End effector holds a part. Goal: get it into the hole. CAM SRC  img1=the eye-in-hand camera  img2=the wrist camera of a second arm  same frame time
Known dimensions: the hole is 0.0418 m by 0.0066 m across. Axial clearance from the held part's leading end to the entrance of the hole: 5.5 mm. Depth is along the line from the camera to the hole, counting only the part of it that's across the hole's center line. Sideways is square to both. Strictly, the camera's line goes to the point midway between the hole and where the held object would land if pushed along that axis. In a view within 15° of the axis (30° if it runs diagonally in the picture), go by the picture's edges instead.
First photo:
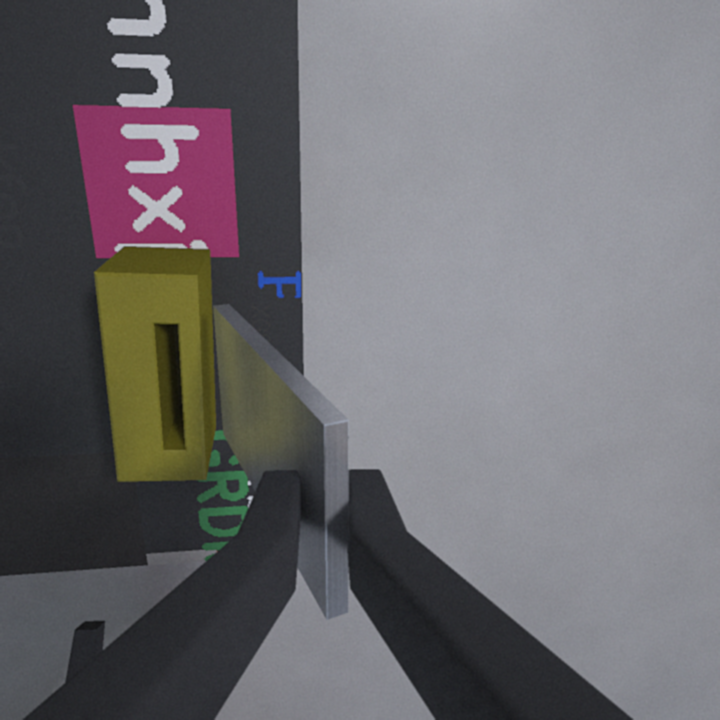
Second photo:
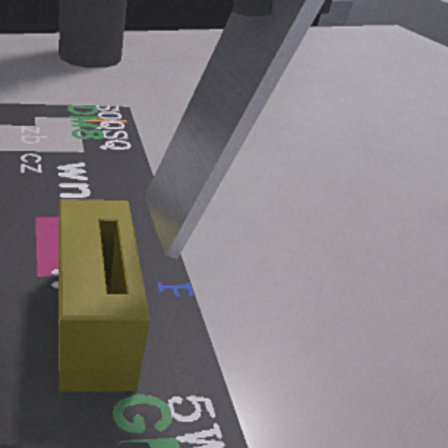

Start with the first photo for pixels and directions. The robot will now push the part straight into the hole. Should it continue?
Not yet. Tilt the part's rear end 16° left and 9° farther from the camera, pivoting on its tip. Twist it 2° clockwise, as seen from its rear end. Shift the part 13.7 mm left and 13.3 mm farther from the camera. Then slide it straight in.
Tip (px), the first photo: [225, 371]
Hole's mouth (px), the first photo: [170, 390]
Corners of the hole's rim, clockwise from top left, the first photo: [153, 324], [177, 324], [185, 450], [163, 451]
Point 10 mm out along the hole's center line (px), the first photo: [164, 406]
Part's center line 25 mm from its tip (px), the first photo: [249, 403]
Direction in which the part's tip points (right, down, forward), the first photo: [-0.43, -0.31, 0.85]
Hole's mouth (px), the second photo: [112, 253]
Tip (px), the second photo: [159, 226]
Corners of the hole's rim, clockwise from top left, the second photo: [99, 219], [116, 219], [127, 293], [106, 292]
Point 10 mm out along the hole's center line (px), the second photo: [114, 228]
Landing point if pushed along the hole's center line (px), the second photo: [157, 239]
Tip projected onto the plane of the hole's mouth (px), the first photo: [227, 363]
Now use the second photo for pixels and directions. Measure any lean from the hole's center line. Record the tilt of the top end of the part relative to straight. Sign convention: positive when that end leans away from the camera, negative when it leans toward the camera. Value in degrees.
7°
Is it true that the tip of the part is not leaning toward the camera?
No
